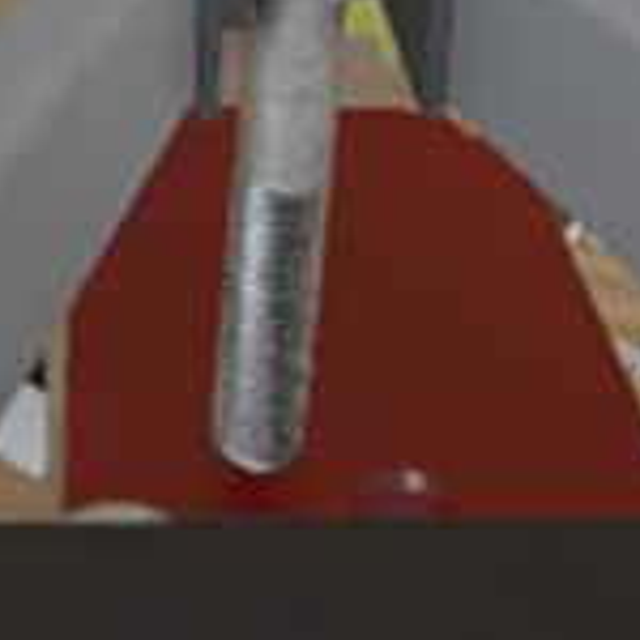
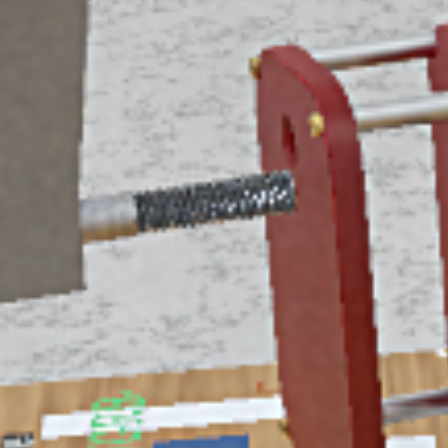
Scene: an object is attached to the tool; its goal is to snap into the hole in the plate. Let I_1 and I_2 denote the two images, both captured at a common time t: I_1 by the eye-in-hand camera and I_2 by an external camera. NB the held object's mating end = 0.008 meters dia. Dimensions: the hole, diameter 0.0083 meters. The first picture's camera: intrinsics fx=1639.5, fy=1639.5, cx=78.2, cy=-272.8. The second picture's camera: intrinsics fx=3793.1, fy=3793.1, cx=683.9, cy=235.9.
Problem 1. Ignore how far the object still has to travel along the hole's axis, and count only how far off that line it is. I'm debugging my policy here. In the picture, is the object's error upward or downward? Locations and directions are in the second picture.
Downward
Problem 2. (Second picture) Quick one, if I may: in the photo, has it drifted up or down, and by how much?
Down, 9 mm
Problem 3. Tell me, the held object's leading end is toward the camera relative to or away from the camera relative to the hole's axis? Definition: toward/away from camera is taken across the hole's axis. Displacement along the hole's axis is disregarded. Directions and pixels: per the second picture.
Toward
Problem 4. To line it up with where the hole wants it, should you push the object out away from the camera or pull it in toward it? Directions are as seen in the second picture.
Push out
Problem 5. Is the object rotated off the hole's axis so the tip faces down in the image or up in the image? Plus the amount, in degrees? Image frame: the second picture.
0°
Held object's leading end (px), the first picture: [257, 439]
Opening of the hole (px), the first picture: [410, 515]
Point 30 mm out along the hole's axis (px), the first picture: [441, 218]
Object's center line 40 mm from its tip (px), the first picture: [294, 35]
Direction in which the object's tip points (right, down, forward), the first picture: [-0.04, 0.95, 0.32]
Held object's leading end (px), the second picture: [291, 190]
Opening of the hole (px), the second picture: [288, 141]
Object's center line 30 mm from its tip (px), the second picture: [120, 216]
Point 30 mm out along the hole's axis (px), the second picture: [121, 165]
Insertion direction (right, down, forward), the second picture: [0.94, -0.15, 0.31]
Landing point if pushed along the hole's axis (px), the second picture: [309, 188]
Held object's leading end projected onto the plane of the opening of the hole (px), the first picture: [255, 467]
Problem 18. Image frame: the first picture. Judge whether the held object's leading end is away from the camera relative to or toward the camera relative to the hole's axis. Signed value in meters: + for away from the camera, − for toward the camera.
+0.002
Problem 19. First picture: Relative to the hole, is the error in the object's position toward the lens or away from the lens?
Away from the lens
